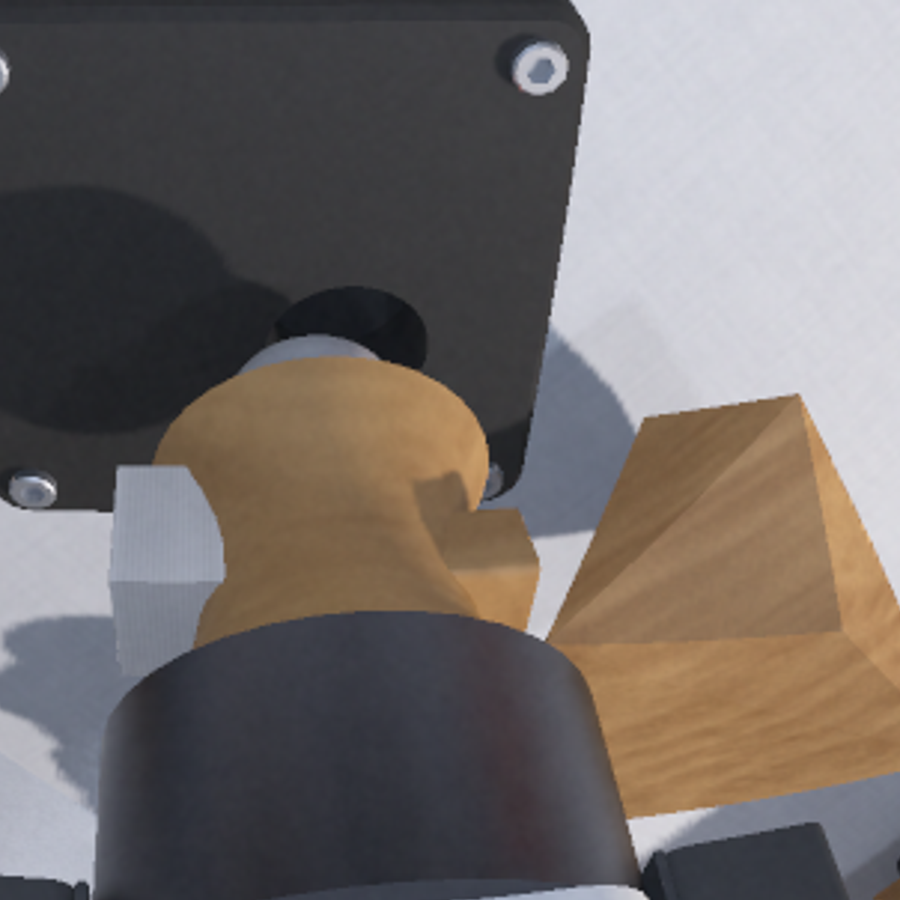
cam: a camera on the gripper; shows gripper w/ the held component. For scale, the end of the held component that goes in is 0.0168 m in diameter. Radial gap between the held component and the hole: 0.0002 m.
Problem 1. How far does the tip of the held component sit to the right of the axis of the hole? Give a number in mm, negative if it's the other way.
-4.1
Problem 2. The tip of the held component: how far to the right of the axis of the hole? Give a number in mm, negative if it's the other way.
-4.1
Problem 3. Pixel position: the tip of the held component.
(311, 396)
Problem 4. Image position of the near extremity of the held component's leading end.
(303, 336)
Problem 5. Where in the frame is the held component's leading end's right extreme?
(390, 386)
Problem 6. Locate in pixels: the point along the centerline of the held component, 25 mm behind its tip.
(332, 586)
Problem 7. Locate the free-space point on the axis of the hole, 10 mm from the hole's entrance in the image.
(356, 415)
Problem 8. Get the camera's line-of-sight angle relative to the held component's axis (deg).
42
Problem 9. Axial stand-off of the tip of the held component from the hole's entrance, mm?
6.5 mm
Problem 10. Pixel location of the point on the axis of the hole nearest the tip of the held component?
(353, 392)
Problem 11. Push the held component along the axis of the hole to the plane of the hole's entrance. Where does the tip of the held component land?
(307, 355)
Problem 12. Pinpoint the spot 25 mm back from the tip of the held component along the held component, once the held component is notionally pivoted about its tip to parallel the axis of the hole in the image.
(332, 586)
